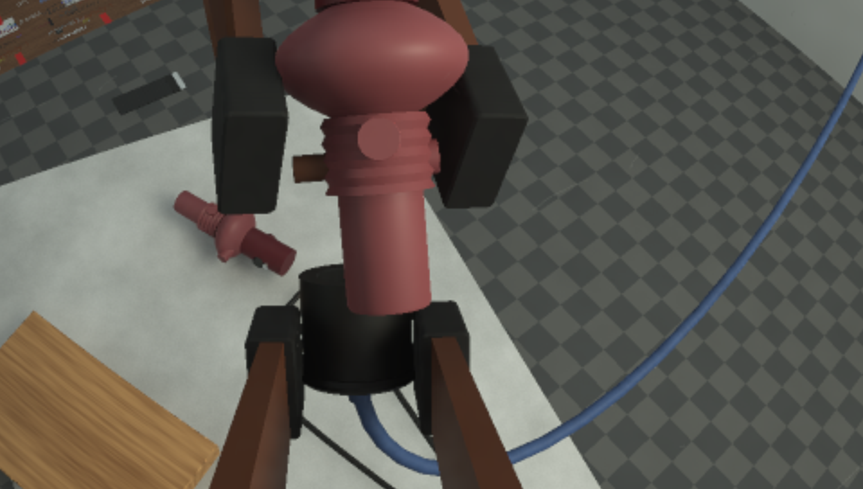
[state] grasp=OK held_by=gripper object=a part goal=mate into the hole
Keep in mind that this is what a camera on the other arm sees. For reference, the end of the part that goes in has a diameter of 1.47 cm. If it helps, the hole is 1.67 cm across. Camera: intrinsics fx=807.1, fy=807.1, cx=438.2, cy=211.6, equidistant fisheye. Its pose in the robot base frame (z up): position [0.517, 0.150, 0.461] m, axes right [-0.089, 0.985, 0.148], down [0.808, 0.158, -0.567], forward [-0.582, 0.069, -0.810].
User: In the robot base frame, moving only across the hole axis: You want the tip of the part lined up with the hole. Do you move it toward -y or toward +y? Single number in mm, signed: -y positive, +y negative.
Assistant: +8.1

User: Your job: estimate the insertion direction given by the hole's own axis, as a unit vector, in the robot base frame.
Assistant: [0.72, 0.18, -0.67]

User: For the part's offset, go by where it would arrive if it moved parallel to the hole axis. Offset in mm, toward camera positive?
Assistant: 40.4 mm

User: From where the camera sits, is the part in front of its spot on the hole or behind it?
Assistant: in front

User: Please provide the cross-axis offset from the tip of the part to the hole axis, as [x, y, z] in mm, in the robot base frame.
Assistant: [-26.1, -8.1, -30.5]

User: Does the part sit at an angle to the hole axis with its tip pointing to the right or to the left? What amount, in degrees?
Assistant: right, 3 deg

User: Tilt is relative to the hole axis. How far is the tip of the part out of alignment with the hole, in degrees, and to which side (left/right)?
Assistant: 3 degrees, right
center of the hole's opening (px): (355, 273)
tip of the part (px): (389, 305)
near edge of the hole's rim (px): (354, 281)
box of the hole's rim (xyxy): [318, 266, 392, 281]
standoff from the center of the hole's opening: 2.5 mm
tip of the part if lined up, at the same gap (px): (354, 262)
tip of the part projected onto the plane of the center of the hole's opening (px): (390, 320)
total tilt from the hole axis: 4 deg
